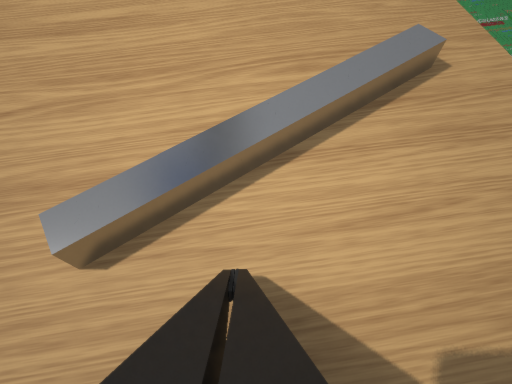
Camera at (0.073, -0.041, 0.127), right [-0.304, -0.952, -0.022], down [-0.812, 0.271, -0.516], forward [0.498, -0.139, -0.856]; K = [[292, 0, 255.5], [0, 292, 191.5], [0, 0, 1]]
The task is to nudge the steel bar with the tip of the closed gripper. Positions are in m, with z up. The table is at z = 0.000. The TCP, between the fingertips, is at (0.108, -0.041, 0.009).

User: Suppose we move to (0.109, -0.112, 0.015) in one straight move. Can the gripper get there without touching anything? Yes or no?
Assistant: Yes

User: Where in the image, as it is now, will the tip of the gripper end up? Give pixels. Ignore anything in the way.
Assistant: (395, 213)

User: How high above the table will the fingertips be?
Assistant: 0.015 m

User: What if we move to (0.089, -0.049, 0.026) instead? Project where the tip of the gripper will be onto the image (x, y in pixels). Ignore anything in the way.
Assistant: (268, 304)
